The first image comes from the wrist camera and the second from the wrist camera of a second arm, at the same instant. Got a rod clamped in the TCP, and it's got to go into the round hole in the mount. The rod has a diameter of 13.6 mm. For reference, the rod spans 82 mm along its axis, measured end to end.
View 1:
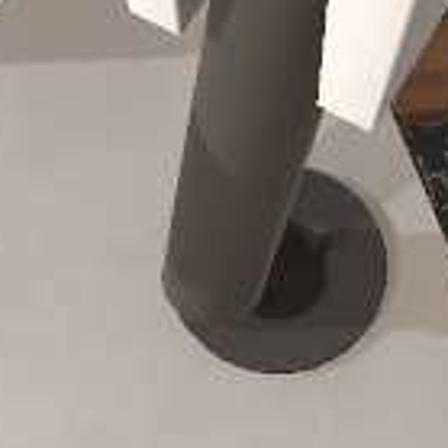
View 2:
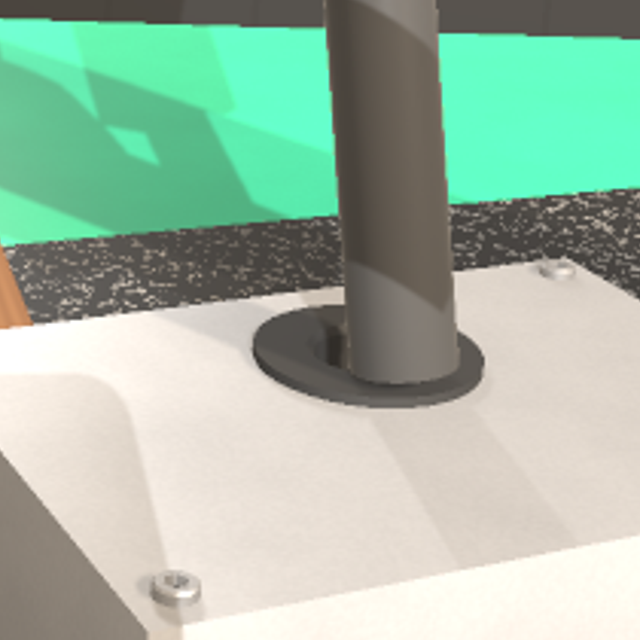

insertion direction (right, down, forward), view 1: [-0.01, 0.30, 0.95]
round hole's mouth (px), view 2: (368, 348)
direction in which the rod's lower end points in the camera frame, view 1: [-0.15, 0.41, 0.90]
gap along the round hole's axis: 1 mm
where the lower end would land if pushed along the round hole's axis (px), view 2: (403, 377)
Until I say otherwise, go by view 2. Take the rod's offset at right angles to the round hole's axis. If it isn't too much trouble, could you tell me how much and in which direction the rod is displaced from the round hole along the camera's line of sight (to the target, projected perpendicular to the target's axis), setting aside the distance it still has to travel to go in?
8 mm toward the camera
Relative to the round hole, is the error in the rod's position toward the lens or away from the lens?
Toward the lens
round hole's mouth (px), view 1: (277, 264)
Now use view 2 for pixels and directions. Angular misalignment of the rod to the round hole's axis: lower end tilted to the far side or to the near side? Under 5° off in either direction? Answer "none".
near side
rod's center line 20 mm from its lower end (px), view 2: (393, 210)
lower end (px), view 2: (404, 366)
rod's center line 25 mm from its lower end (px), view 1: (236, 186)
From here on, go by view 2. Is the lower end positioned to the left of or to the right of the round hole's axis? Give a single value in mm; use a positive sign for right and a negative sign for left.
+5
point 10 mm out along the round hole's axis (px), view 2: (374, 276)
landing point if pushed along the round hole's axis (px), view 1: (212, 283)
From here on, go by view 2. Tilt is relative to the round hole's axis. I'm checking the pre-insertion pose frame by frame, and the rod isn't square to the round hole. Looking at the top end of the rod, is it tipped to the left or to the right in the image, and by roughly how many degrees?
To the left, about 9°
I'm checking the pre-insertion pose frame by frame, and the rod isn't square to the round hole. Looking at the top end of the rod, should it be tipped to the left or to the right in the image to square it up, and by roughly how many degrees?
To the right, about 9°
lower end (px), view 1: (212, 279)
